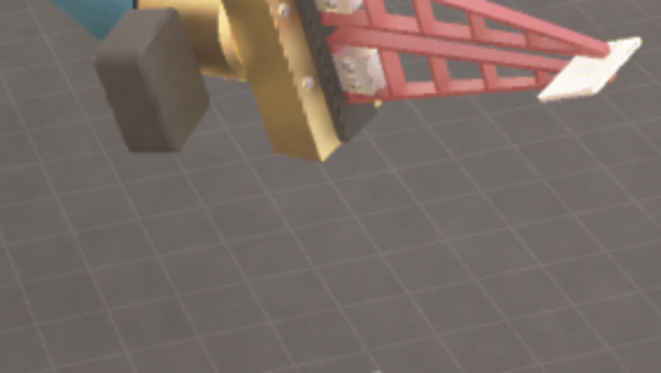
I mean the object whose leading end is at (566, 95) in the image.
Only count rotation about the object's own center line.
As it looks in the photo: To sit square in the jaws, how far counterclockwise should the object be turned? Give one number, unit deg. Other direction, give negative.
-17

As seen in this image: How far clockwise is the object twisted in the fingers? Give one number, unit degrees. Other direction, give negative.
-17

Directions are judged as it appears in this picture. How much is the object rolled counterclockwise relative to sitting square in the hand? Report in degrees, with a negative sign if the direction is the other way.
17
